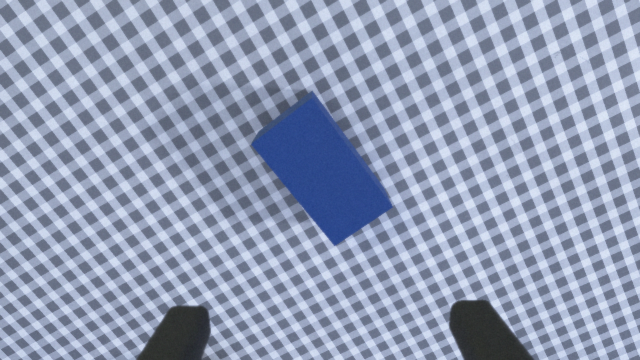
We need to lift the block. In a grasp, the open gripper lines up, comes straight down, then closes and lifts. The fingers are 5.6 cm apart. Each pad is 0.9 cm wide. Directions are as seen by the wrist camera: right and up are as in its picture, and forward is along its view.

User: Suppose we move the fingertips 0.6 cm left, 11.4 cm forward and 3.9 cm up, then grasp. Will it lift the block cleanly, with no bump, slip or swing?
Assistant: No

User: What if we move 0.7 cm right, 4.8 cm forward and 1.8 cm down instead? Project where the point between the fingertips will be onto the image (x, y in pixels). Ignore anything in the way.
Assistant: [348, 324]

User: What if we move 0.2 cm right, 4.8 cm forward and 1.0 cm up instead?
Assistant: [333, 244]

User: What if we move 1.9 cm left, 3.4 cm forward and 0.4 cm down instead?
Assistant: [267, 295]
